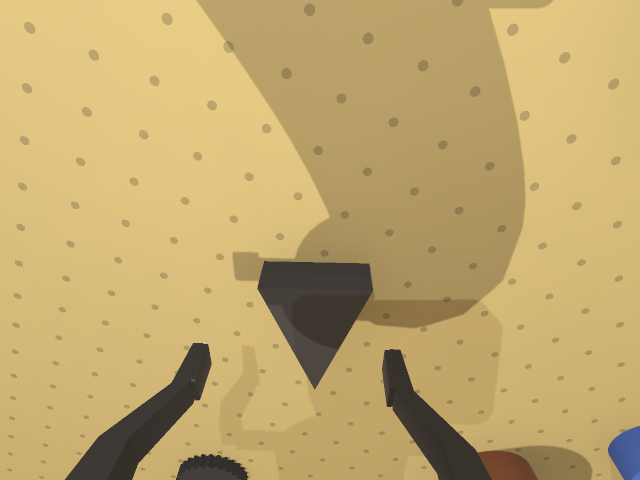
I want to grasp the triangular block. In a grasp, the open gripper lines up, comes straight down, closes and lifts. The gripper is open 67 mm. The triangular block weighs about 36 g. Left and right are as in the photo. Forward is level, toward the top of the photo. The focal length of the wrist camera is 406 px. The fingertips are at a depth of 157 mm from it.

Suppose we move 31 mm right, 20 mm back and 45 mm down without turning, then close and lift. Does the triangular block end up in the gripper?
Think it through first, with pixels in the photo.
Open fingertips: (300, 316) and (432, 320)
Their height above the table: 13 mm
Way in: a finger hits the triangular block at (295, 336).
Answer: No

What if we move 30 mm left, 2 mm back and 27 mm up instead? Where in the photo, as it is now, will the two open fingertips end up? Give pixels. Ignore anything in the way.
(102, 415) and (301, 422)
